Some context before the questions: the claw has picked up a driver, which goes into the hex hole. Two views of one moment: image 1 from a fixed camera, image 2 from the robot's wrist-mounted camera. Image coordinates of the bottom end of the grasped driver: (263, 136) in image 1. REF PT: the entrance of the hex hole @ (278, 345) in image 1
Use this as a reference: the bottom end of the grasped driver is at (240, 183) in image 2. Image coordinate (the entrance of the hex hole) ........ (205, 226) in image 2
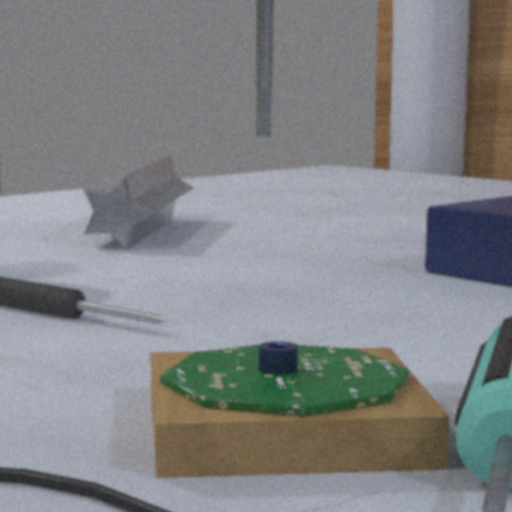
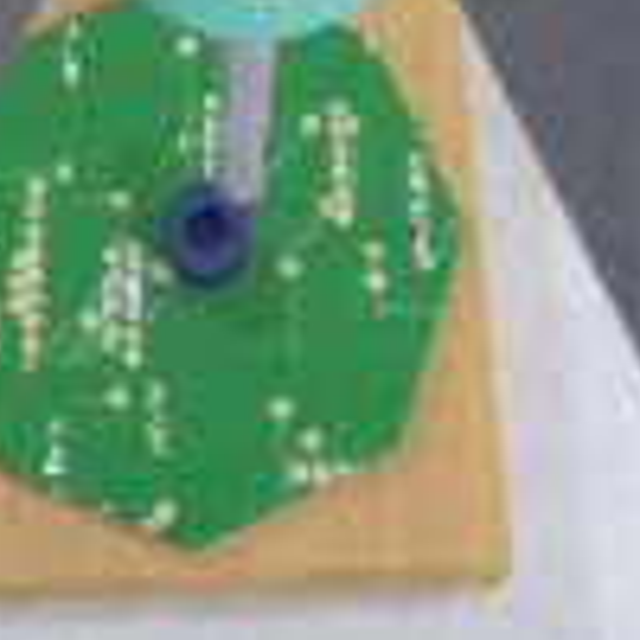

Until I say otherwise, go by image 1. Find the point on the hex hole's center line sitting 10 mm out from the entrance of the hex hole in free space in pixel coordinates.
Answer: (278, 298)

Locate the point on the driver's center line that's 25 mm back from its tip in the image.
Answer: (264, 9)

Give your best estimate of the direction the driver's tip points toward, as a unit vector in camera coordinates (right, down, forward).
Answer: [0.00, 0.93, 0.38]

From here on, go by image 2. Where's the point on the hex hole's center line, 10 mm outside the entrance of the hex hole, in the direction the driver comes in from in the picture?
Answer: (206, 190)

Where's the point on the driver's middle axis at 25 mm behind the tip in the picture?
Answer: (248, 4)

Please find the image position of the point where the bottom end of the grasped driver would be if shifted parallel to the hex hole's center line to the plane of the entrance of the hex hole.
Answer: (233, 341)

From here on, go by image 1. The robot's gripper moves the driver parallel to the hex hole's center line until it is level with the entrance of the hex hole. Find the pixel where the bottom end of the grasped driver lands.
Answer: (262, 335)

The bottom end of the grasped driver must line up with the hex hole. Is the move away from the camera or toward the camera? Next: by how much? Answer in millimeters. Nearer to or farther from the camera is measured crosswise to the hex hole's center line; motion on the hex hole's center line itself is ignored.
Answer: toward, 9.5 mm

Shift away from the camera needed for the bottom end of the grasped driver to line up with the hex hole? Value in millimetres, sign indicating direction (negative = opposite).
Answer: -9.5

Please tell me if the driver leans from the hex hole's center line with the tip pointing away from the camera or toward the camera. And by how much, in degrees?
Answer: away, 8°

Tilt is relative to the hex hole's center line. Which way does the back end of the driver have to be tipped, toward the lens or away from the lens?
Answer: Away from the lens

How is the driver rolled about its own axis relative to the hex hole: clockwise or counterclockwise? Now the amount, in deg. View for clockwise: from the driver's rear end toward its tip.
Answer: Unclear from this view: probably between 11° clockwise and 27° counterclockwise. I'd look again from closer, or from another side.
